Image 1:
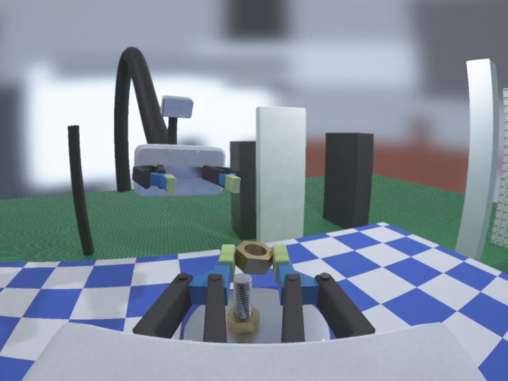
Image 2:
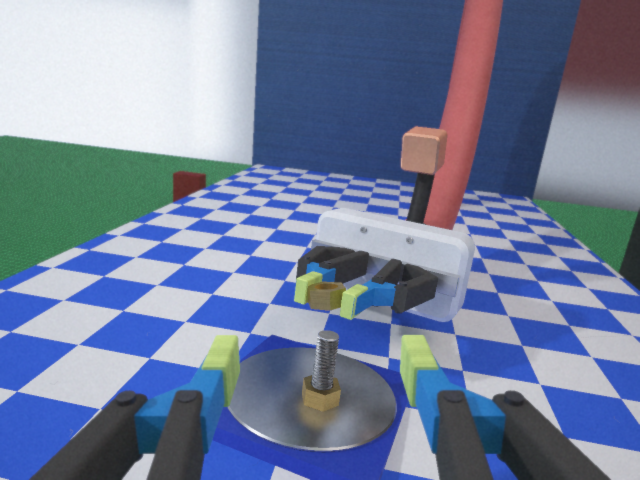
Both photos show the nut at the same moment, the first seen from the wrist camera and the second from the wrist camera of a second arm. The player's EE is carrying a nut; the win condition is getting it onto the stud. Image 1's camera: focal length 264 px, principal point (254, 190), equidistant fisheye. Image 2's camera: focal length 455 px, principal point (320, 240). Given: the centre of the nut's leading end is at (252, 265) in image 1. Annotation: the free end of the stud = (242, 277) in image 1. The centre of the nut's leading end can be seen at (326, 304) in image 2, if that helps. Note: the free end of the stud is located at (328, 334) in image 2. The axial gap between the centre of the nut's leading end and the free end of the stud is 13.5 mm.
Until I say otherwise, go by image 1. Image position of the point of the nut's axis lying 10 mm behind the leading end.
(255, 250)
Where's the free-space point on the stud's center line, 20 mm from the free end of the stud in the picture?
(241, 249)
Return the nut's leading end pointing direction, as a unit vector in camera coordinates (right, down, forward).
[-0.18, 0.95, 0.27]
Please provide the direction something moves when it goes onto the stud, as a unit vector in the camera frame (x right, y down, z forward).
[0.00, 0.96, 0.27]
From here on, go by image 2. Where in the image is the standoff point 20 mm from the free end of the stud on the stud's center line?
(333, 300)
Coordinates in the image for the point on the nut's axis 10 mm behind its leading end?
(326, 286)
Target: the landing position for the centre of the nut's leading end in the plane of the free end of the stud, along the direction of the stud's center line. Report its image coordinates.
(323, 327)
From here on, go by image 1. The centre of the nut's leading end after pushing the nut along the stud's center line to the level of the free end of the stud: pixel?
(252, 284)
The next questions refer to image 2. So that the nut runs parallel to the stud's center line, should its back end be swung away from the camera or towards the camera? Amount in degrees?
towards, 4.6 degrees
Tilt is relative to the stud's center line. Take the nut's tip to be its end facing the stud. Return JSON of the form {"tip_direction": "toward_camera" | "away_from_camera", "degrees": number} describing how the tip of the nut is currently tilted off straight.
{"tip_direction": "toward_camera", "degrees": 4.6}
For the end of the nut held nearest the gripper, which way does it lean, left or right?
left
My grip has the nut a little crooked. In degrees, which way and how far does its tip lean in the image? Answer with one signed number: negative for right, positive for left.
-9.1°
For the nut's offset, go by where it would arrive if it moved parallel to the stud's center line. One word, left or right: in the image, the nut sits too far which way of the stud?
left
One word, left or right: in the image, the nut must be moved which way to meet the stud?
right
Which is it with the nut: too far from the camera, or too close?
Too far from the camera, 9 mm.
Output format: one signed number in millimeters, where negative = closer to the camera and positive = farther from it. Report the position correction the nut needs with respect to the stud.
-9
